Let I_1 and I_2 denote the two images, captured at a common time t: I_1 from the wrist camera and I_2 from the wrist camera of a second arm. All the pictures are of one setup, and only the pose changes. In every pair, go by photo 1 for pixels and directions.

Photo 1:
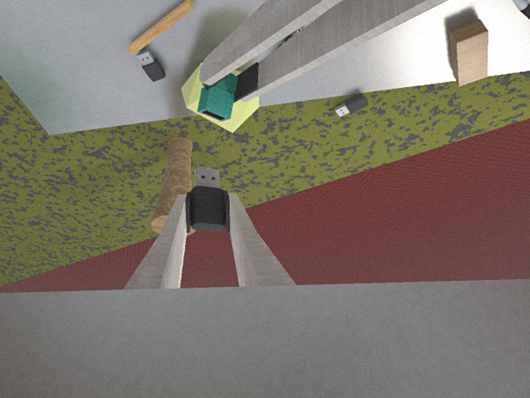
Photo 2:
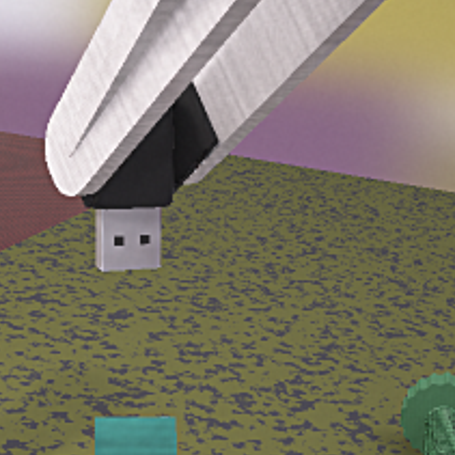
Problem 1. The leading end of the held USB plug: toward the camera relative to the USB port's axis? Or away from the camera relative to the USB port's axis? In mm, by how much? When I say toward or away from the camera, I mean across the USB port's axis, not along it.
Toward, 0.5 mm
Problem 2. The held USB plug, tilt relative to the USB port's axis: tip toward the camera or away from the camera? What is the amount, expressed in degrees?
Away, 20°

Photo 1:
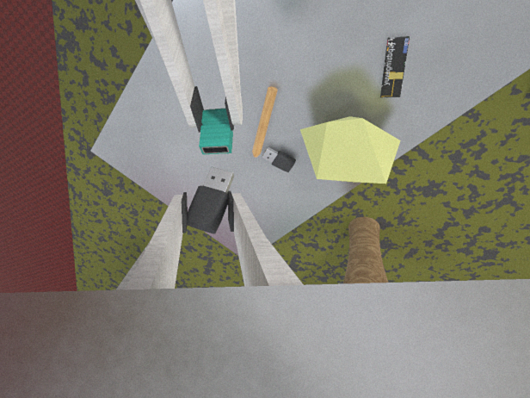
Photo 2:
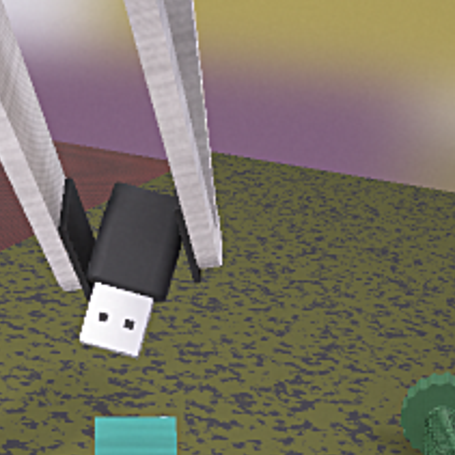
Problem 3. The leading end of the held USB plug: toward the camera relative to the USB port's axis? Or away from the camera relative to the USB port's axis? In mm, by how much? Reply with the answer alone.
Toward, 2.0 mm
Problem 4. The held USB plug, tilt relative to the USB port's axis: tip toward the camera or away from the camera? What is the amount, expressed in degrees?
Toward, 5°
